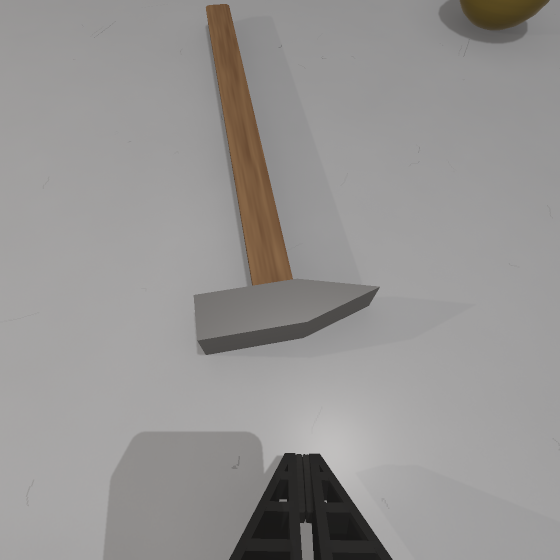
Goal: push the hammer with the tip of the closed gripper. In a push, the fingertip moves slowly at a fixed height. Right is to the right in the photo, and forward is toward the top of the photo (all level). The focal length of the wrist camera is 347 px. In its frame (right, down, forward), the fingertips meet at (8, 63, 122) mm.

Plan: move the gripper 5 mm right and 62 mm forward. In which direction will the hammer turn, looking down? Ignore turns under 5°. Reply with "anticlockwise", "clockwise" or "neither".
anticlockwise
